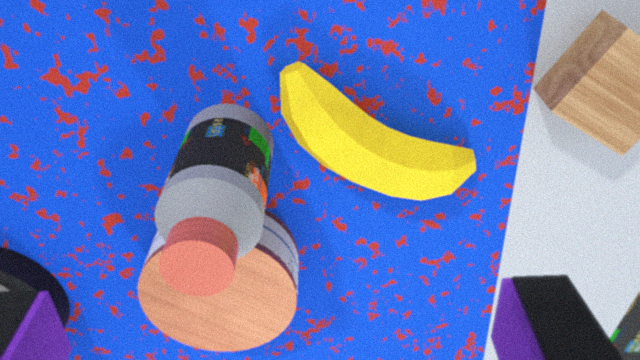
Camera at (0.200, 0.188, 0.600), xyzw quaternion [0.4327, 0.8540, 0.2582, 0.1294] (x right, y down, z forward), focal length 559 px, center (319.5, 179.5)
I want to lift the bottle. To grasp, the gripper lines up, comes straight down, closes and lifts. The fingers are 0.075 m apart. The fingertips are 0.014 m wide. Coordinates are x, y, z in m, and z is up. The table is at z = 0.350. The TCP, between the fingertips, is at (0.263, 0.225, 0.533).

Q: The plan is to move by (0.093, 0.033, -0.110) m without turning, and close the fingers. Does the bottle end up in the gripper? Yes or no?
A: No
